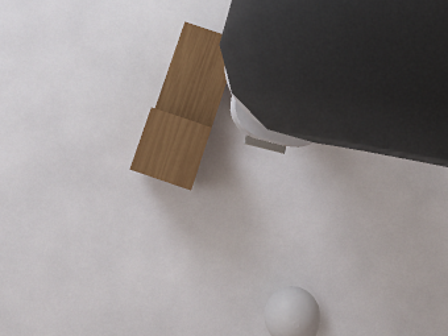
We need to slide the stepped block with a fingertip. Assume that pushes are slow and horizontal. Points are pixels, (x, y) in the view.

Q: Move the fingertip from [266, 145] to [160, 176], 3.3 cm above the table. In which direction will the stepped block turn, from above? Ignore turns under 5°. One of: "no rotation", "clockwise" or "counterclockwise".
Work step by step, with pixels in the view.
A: In the view, it goes mostly left.
The center of mass is at [182, 121].
The push's line passes below the center of mass.
Pushing left, below the center of mass, turns it clockwise.
Answer: clockwise
